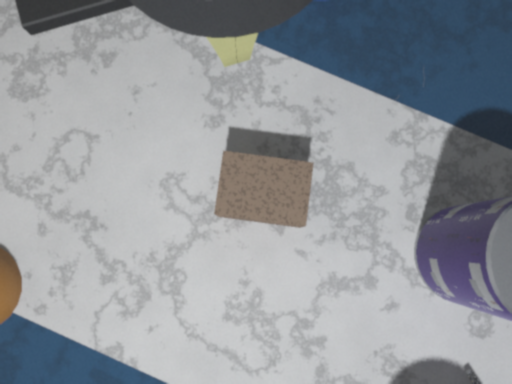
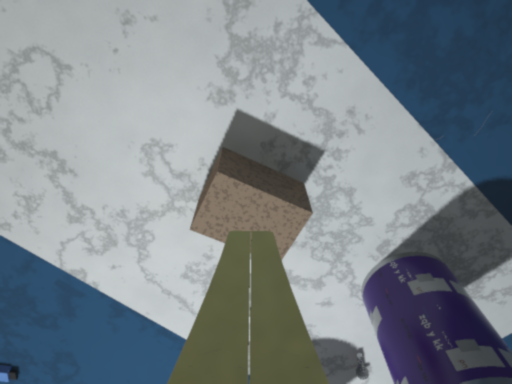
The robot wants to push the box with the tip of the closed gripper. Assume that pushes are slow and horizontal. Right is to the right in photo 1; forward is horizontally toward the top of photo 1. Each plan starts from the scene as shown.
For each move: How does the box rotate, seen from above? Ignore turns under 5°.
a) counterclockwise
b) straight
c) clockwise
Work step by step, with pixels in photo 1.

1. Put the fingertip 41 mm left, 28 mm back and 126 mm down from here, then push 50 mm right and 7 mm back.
Center of mass: (263, 191)
Path: (188, 162) to (254, 170)
Looking along the push, its line passes 16 mm left of the center of mass.
Pushing on the left turns it clockwise.
Answer: c

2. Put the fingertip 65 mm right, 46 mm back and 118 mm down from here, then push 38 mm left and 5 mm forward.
Center of mass: (263, 191)
Path: (330, 184) to (279, 177)
Looking along the push, its line passes 12 mm right of the center of mass.
Pushing on the right turns it counterclockwise.
Answer: a

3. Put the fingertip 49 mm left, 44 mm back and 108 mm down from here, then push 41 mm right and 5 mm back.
Center of mass: (263, 191)
Path: (173, 179) to (231, 186)
The line of the push goes through the center of mass.
That leaves almost no lever to turn it.
Answer: b
